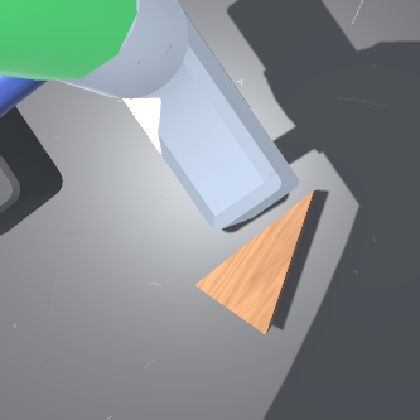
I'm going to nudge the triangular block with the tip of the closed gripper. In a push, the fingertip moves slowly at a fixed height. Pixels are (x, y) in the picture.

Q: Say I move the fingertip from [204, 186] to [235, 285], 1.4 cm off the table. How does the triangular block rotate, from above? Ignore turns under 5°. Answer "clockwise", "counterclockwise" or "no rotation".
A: counterclockwise
